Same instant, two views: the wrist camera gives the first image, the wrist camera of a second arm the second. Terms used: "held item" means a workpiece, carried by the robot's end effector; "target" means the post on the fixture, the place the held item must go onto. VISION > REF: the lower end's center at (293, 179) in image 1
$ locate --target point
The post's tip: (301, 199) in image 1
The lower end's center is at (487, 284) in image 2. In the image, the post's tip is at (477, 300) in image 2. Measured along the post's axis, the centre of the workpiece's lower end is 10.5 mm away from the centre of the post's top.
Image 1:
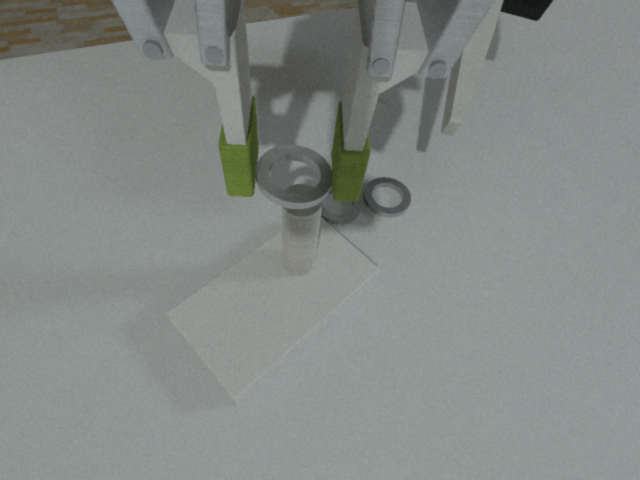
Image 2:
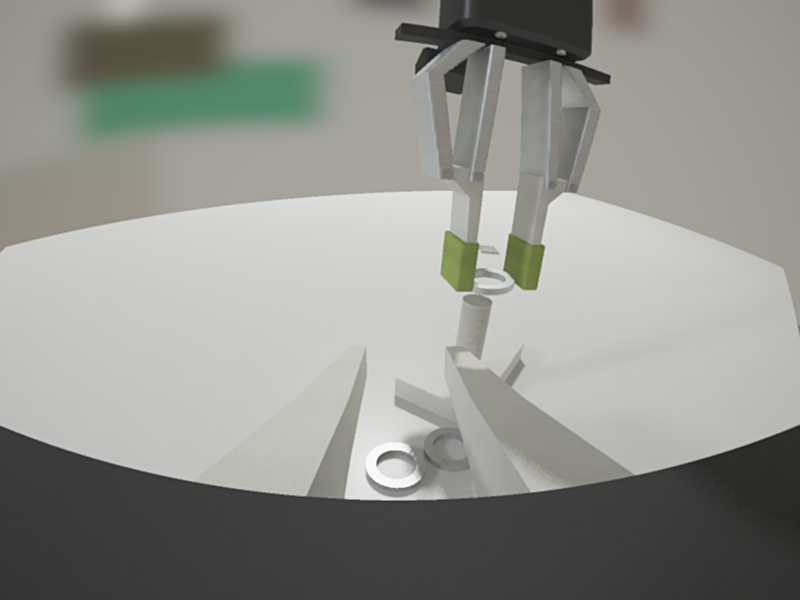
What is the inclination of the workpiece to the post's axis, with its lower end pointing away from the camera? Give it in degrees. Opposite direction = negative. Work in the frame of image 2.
2
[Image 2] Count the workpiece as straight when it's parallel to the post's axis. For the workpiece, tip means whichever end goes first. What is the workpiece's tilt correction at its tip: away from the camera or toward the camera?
The tip needs 2° toward the camera.
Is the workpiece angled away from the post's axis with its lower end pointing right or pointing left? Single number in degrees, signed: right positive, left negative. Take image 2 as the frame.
5
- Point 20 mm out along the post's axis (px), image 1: (303, 166)
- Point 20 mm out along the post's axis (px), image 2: (482, 267)
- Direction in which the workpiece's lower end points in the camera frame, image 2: [0.01, 0.90, 0.43]
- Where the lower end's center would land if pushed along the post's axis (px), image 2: (484, 301)
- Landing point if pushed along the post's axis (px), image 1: (293, 196)
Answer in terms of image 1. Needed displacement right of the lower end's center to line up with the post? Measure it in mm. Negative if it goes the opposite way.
4
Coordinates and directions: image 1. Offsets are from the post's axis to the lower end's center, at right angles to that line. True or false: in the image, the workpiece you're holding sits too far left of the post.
True
